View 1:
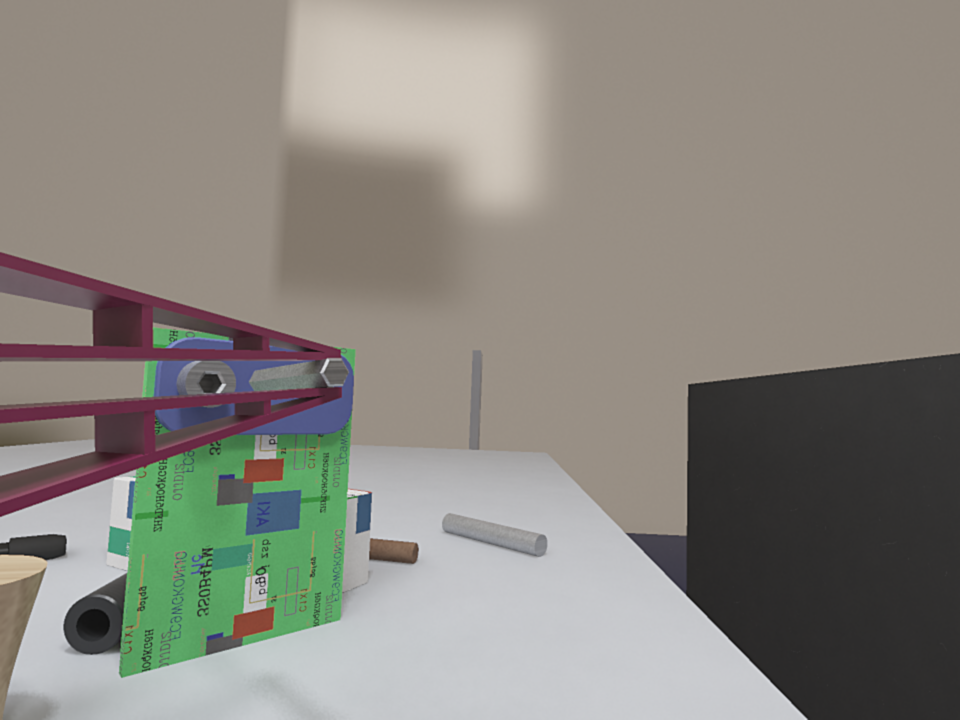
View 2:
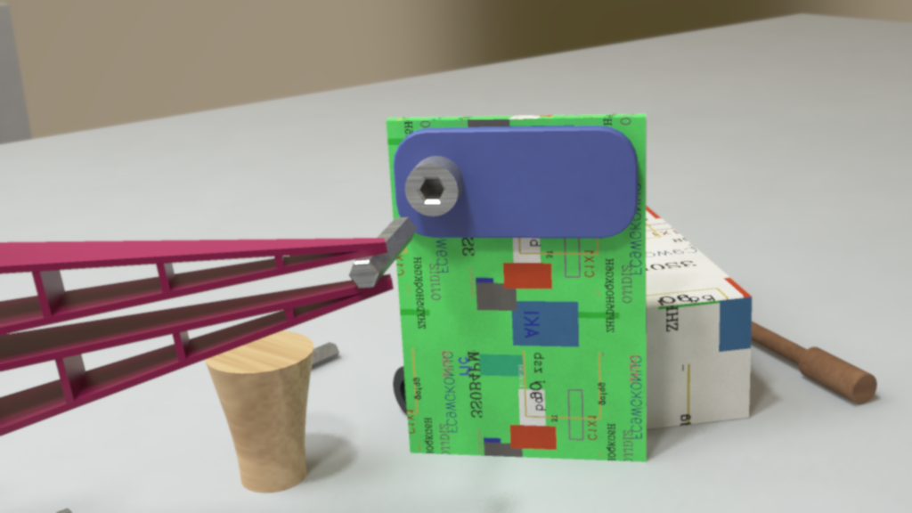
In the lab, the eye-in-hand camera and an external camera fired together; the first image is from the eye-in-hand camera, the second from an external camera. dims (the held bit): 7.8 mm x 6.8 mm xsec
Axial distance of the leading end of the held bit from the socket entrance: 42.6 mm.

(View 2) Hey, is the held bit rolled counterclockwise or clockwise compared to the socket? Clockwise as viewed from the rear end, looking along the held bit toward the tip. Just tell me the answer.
Counterclockwise

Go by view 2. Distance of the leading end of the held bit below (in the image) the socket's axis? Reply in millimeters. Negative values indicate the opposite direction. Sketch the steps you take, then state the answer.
Tip at x=403, y=228, socket at x=431, y=190
Gap along the axis ≈ 42.6 mm
Pushed straight in, it lands at x=433, y=188
Its miss has a component of 1.5 px up in the image
Scale that way ≈ 3.04 px/mm
Offset = 1.5 / 3.04 = 0.5 mm
So: -0.5

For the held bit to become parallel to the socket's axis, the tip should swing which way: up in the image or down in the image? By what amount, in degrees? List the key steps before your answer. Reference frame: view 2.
Tip at x=403, y=228
30 mm back along its center line: x=378, y=257
If it were straight, that would be at x=378, y=263
The difference has a component of 5.2 px up in the image
At about 3.65 px/mm, that's 5.2 / 3.65 = 1.4 mm
Its rear end leans asin(1.4 / 30) = 3° that way, so its tip points down in the image
So: Up, 3°

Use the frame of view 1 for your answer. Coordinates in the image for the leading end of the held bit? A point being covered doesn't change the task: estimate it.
x=261, y=381

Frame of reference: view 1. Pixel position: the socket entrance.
x=211, y=383

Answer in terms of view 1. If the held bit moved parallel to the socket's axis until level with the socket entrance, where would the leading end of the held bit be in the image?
x=213, y=382
